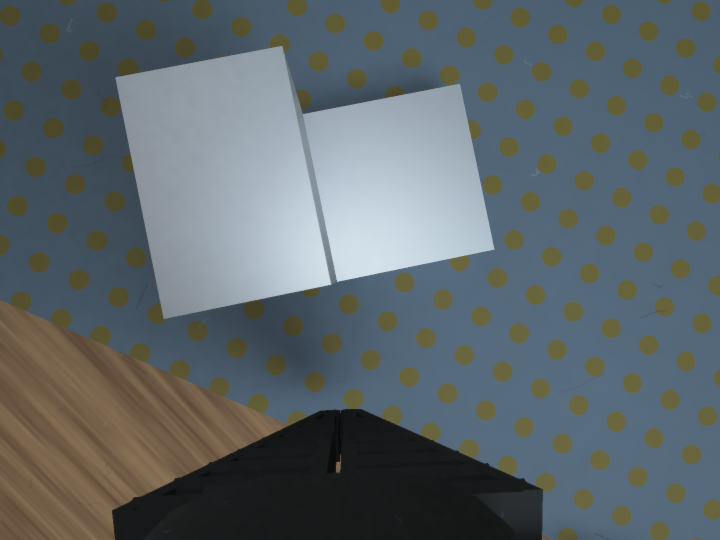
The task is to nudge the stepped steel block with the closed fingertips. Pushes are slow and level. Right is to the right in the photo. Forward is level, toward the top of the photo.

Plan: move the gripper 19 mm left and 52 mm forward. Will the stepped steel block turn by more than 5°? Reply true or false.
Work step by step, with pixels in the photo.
The push goes from (341, 421) to (281, 260).
In the photo, it goes mostly up.
The center of mass is at (293, 197).
The push's line passes left of the center of mass.
Pushing up, left of the center of mass, turns it clockwise.
Answer: true

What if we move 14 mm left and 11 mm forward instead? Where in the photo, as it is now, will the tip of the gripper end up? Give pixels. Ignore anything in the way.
(297, 386)
